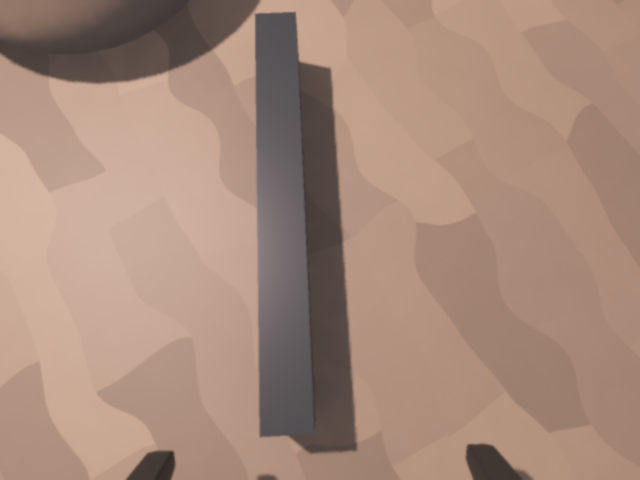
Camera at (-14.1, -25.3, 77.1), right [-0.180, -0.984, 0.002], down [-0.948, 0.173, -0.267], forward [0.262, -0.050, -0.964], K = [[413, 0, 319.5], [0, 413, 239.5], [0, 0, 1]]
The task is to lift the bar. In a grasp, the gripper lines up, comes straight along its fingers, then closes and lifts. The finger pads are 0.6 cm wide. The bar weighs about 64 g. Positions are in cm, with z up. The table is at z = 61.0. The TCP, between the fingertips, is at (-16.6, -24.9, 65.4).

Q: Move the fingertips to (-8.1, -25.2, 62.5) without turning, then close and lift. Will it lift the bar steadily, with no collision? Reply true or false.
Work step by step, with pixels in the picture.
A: Open fingertips: (188, 194) and (385, 190)
Their height above the table: 1.5 cm
Way in: clear.
The fingers overlap it by 1.8 cm from their tips.
Width at the pads: 1.5 cm
Once gripped, the pads press on it head-on.
Weight: about 64 g
Center of mass: (283, 208)
The pads can hold that.
Answer: true

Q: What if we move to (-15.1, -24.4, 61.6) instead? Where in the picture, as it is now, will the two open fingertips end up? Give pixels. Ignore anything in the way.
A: (192, 390) and (404, 386)

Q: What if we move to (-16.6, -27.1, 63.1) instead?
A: (269, 426) and (507, 421)
